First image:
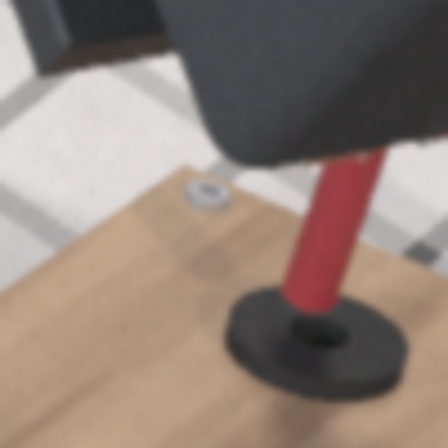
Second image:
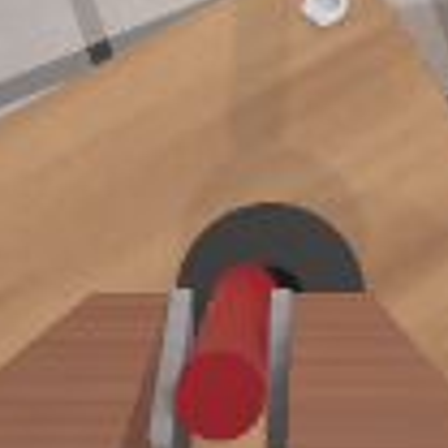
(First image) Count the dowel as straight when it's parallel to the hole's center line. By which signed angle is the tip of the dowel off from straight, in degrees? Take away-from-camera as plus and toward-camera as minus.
+12°

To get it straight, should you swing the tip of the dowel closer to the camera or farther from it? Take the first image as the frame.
closer

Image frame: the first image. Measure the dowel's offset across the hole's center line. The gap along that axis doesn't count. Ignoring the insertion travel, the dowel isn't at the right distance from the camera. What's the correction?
Move it farther from the camera.

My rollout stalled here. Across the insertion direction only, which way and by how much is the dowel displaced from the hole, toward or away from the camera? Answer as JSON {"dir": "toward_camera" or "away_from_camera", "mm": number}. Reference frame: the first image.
{"dir": "toward_camera", "mm": 1.6}

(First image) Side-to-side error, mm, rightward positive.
-1.8 mm

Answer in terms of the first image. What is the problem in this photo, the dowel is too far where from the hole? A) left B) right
A

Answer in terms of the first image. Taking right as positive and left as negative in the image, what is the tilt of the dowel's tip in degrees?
-4°

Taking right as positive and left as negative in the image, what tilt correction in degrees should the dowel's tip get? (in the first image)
4°
